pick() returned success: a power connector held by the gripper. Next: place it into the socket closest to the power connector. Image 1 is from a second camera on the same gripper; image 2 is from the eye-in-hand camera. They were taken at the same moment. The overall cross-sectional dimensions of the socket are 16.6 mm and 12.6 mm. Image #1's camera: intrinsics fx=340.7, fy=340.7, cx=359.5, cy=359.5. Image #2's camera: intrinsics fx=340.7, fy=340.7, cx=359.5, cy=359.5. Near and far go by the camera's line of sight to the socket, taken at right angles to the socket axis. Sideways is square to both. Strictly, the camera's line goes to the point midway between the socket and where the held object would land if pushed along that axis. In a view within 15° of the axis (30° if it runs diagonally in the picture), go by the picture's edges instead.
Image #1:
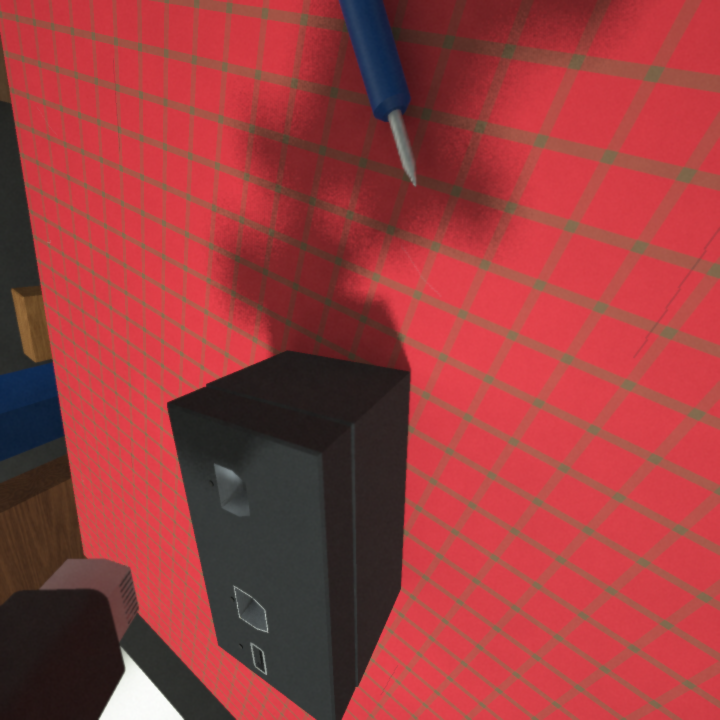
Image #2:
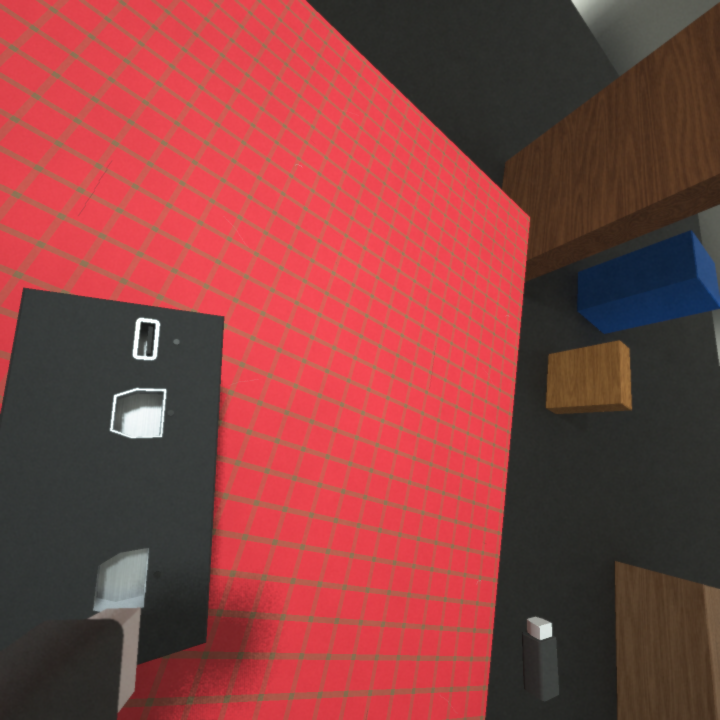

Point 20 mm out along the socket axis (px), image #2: [118, 610]
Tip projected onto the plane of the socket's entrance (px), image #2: [118, 588]
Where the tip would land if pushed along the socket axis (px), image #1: [233, 489]
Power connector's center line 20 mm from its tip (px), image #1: [18, 705]
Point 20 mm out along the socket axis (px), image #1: [169, 542]
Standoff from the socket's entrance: 34.5 mm
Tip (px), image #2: [109, 648]
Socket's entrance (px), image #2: [121, 582]
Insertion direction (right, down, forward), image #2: [-0.53, 0.18, 0.83]
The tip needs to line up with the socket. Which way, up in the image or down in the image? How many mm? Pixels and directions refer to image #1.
Down, 0.6 mm
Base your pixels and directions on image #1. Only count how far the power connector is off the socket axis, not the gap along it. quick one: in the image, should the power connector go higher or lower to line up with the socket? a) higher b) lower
b
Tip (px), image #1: [106, 588]
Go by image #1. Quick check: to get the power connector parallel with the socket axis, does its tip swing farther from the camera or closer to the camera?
Closer
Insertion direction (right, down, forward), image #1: [0.47, -0.29, 0.83]
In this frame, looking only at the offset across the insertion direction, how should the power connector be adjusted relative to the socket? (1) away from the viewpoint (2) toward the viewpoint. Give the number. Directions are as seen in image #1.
1
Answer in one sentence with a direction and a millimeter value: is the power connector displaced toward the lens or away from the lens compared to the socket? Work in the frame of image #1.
It is displaced 1.6 mm toward the lens.
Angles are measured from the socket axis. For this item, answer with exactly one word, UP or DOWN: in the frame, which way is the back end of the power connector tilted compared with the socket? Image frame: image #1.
DOWN
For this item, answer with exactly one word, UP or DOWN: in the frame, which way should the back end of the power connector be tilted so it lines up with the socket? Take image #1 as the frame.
UP
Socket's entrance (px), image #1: [232, 492]
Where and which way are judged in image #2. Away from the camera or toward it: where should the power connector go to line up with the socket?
Toward it
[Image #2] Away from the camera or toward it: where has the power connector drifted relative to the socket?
Away from it
